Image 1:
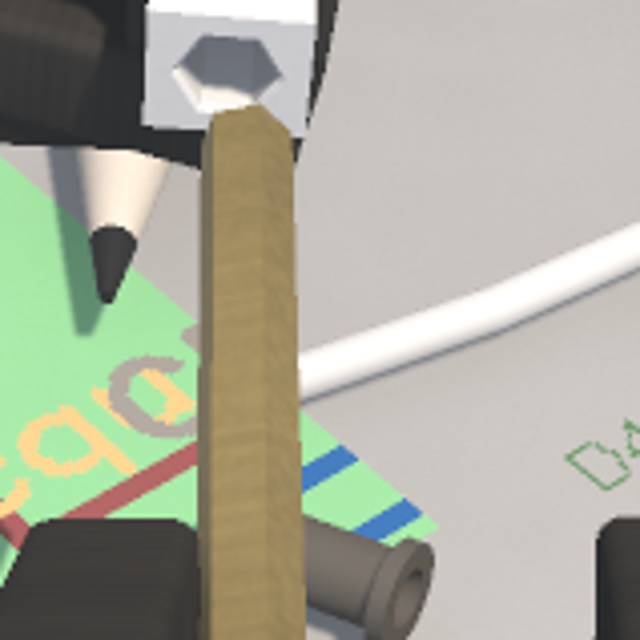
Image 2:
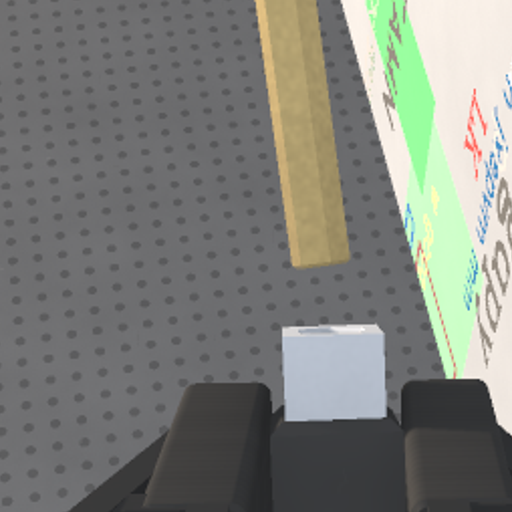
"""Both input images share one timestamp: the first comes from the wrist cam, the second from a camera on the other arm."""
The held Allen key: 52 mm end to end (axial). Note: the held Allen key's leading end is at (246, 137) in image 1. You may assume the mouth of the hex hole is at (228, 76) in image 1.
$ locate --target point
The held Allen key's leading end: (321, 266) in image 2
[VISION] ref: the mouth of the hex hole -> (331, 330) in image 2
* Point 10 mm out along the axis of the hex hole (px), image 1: (223, 188)
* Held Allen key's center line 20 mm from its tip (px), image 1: (248, 357)
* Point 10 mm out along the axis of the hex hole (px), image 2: (327, 225)
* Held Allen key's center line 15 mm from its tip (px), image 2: (300, 107)
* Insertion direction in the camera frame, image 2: [0.03, 0.99, 0.16]
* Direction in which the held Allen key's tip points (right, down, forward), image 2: [0.13, 0.98, 0.15]
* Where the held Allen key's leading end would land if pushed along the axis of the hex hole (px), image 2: (323, 329)
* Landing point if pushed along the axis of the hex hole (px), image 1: (248, 69)

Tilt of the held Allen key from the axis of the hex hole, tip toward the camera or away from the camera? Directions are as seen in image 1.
Away

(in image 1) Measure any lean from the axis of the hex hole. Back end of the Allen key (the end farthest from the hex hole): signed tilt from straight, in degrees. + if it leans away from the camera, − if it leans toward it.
-6°

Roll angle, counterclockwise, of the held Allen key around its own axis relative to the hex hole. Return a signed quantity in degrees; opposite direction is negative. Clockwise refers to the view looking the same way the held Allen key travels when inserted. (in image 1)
17

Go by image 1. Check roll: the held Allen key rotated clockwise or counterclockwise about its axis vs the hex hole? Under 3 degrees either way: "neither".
Counterclockwise

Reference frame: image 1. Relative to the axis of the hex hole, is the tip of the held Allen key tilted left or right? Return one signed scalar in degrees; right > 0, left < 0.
-1

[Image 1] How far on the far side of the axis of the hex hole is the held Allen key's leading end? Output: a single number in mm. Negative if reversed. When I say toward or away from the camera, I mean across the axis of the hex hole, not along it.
-0.6

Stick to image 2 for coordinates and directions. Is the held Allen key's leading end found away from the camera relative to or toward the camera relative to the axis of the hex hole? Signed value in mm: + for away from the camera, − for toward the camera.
1.2

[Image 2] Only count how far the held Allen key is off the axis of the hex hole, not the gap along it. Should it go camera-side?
Yes.
